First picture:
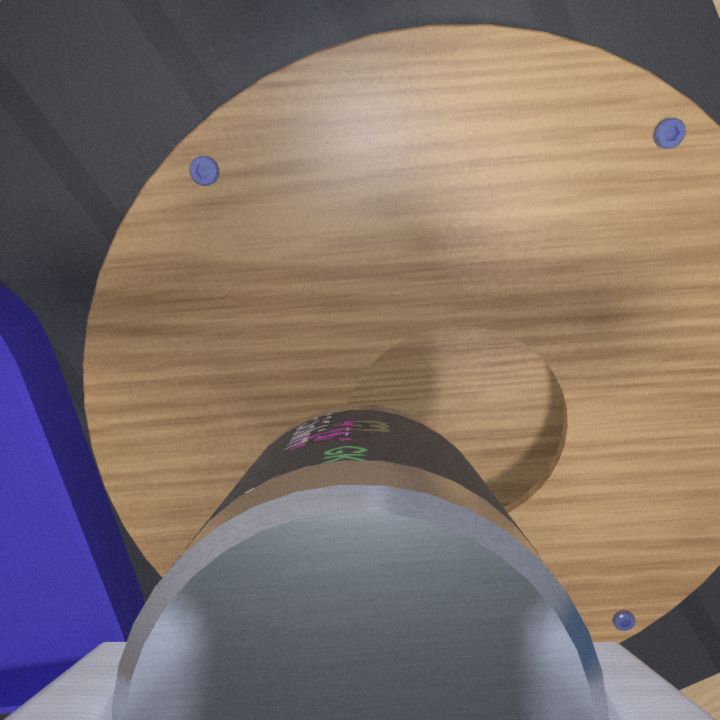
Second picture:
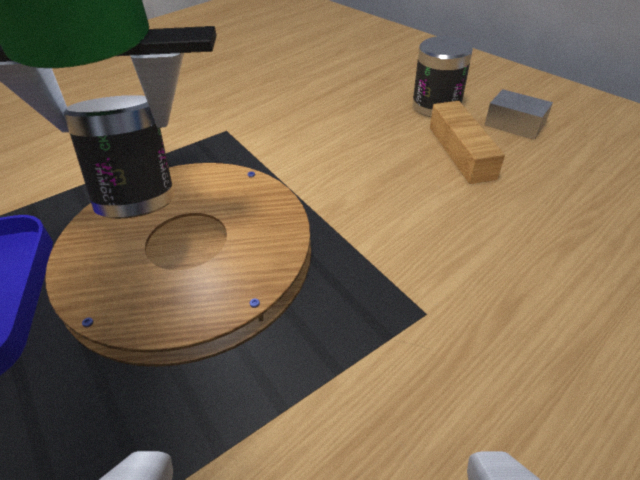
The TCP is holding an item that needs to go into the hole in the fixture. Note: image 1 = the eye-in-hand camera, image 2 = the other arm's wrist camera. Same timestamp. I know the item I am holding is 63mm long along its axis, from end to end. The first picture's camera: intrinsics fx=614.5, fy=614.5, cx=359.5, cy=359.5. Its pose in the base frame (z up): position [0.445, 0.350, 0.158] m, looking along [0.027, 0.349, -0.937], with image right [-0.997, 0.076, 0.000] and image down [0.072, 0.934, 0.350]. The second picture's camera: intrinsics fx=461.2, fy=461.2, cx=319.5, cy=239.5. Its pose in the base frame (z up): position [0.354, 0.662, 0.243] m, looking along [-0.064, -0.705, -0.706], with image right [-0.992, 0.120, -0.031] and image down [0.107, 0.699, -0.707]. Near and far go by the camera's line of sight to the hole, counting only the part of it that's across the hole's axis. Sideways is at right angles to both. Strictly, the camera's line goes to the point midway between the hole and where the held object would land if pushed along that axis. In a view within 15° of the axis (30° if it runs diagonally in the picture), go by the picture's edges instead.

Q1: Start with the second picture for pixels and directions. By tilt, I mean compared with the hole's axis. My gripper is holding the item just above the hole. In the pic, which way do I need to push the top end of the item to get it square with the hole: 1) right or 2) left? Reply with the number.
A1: 2
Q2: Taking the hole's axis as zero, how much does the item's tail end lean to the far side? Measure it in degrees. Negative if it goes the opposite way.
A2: +16
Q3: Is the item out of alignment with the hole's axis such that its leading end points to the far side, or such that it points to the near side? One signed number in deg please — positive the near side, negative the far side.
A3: +16
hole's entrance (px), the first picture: [455, 433]
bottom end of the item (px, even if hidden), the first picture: [362, 526]
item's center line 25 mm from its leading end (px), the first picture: [361, 579]
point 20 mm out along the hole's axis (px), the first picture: [468, 474]
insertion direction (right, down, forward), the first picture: [0.00, -0.35, 0.94]
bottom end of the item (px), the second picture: [135, 203]
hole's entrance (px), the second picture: [186, 239]
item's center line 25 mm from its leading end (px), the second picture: [125, 166]
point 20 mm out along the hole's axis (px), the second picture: [179, 218]
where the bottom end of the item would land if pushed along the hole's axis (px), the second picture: [151, 243]
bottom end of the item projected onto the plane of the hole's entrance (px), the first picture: [361, 440]
